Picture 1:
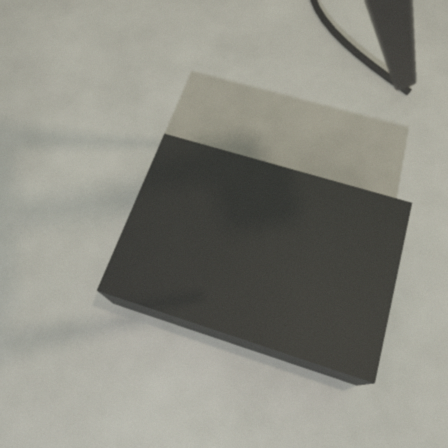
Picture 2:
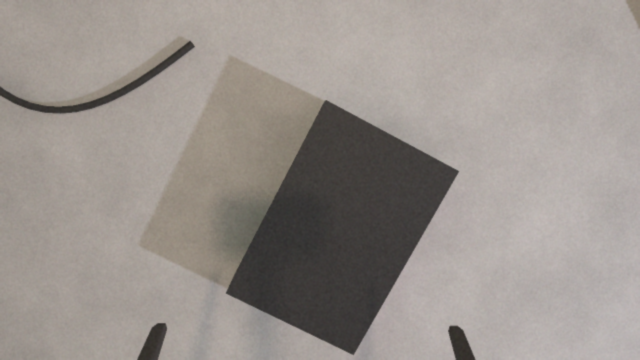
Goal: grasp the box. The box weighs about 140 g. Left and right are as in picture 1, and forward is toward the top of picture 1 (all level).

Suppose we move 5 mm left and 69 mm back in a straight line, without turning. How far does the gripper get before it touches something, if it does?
All the way
